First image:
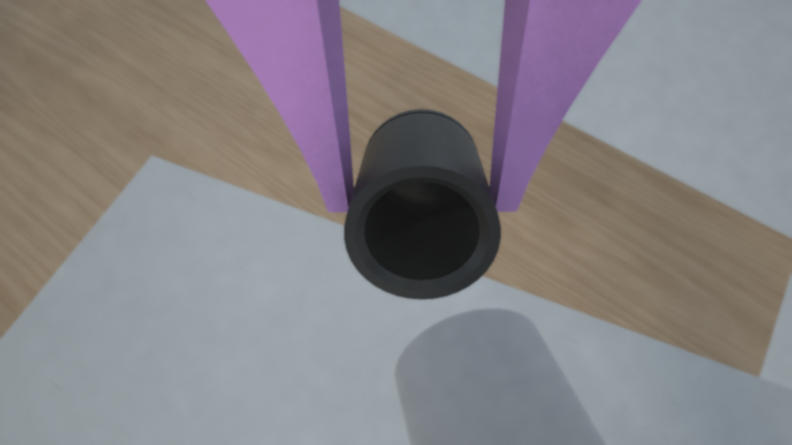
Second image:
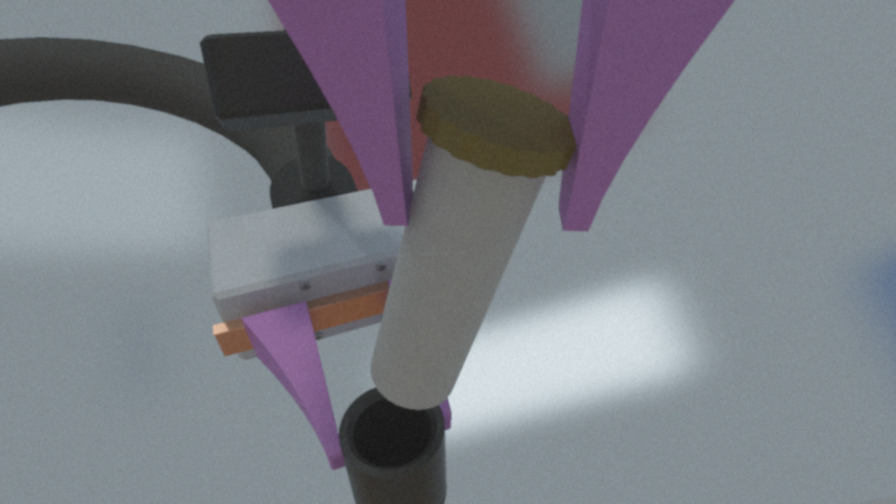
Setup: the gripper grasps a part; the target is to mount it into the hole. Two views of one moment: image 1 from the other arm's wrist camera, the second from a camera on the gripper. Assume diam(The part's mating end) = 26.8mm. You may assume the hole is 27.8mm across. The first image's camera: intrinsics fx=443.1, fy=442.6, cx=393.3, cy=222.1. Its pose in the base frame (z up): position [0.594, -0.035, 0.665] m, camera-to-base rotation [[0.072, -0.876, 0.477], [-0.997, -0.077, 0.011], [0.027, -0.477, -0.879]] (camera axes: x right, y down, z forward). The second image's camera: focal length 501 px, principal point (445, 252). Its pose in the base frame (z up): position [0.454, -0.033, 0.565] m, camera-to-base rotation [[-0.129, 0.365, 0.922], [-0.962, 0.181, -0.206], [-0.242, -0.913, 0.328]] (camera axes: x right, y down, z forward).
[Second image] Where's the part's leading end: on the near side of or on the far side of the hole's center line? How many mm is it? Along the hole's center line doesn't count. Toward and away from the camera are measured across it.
3.5 mm to the near side
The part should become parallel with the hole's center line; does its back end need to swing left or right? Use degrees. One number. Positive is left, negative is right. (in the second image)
14.8
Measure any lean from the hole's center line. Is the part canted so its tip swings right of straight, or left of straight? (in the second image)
Left
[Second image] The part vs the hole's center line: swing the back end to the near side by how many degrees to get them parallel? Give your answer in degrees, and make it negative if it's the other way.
-3.4
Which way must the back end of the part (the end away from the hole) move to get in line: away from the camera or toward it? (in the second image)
Away from the camera
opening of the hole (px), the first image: (421, 238)
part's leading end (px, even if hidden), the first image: (466, 357)
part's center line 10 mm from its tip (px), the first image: (486, 407)
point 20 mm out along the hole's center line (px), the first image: (422, 291)
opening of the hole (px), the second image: (392, 426)
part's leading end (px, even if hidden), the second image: (412, 373)
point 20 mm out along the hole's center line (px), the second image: (387, 391)
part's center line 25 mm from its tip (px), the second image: (431, 318)
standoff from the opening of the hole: 32.0 mm
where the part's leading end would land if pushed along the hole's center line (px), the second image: (418, 431)
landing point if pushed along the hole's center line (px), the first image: (454, 256)
